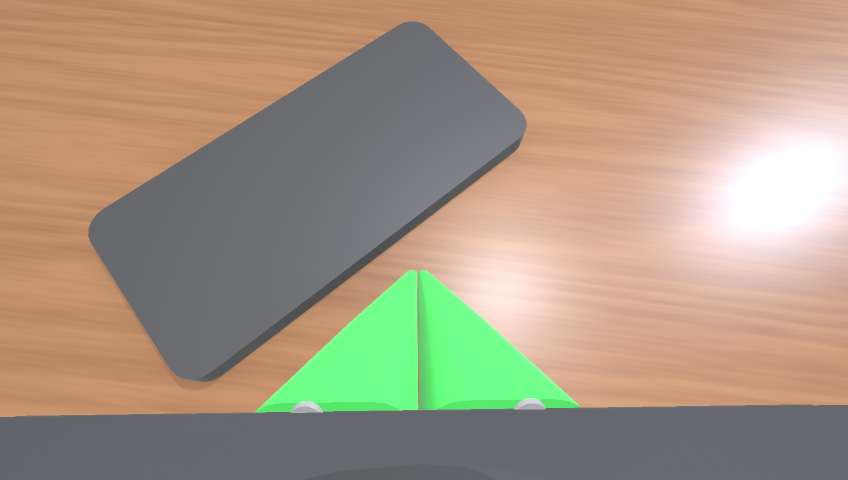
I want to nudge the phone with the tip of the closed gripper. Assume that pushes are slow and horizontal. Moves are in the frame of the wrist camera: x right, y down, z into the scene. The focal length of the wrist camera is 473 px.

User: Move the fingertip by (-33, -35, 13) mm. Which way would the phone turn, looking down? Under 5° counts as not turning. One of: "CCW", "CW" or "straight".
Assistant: straight
